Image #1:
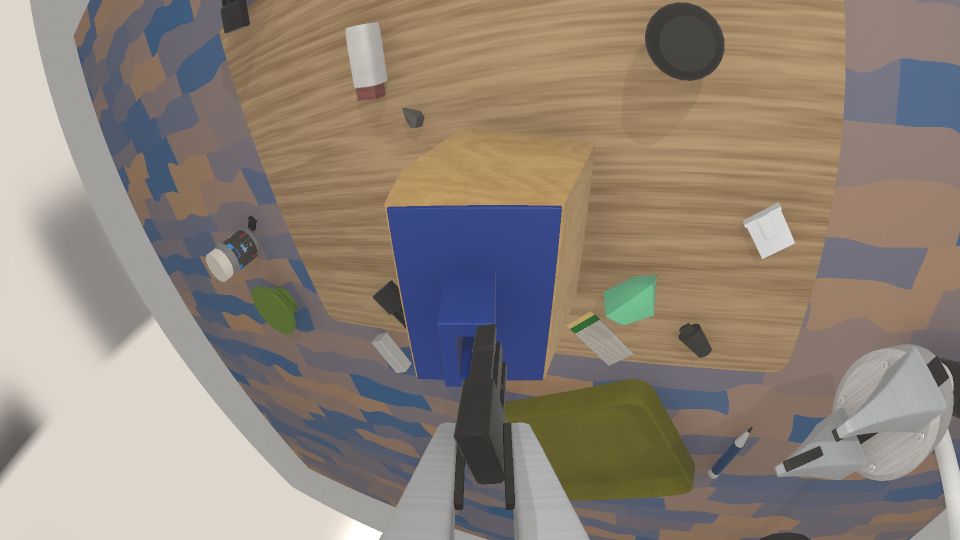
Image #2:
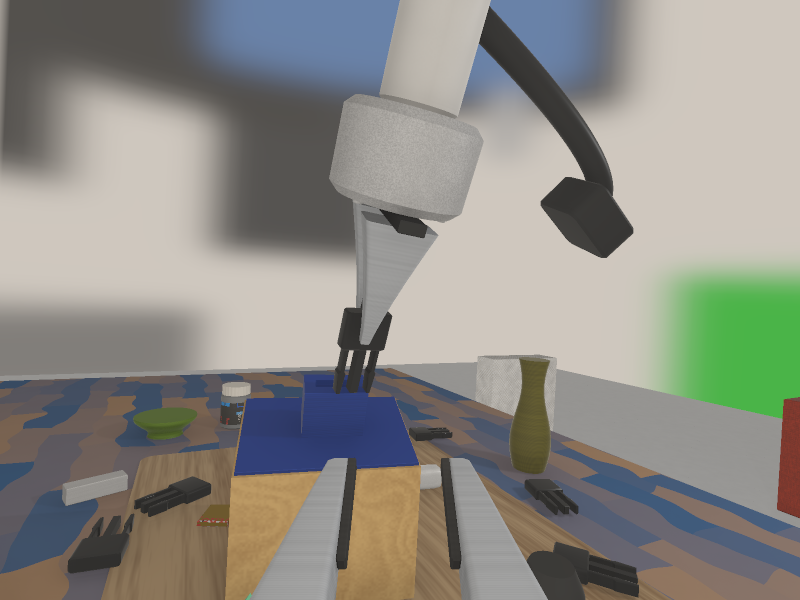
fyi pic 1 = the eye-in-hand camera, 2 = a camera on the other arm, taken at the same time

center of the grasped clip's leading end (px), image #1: (492, 347)
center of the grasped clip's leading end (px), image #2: (351, 390)

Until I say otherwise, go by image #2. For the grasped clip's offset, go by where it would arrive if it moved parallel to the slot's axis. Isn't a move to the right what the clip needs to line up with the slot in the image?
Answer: No

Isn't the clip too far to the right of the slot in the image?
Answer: Yes
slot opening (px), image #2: (335, 383)
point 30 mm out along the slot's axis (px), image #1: (463, 418)
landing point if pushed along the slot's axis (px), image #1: (492, 344)
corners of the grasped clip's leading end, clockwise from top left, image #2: (332, 387), (365, 386), (369, 392), (336, 394)

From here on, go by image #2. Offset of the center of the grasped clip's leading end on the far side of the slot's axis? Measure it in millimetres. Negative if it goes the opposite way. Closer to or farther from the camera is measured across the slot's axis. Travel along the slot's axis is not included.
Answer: -8.5

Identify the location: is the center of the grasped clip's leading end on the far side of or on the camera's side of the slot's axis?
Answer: camera's side
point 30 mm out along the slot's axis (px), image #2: (340, 342)
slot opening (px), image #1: (468, 358)

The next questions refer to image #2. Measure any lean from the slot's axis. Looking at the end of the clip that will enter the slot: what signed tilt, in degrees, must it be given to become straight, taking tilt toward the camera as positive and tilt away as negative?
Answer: -4°

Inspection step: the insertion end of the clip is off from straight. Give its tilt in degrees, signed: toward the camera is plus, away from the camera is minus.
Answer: 4°
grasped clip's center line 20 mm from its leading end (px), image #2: (357, 361)
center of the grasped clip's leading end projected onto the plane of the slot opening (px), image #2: (351, 392)
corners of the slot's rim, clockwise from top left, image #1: (455, 336), (477, 336), (479, 378), (459, 377)

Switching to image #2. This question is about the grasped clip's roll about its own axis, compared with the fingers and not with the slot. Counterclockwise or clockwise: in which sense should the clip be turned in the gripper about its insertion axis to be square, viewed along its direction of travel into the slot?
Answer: Clockwise

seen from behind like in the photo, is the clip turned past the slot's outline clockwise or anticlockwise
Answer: anticlockwise

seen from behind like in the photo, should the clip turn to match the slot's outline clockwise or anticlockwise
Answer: clockwise

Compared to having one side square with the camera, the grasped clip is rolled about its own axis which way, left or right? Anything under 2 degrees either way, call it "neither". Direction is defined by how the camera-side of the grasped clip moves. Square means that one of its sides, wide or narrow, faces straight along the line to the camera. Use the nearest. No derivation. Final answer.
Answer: right

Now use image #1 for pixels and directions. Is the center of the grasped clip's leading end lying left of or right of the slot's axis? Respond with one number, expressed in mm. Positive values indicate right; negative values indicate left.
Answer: 9.6

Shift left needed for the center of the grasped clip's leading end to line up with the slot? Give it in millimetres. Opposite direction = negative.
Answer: 9.6
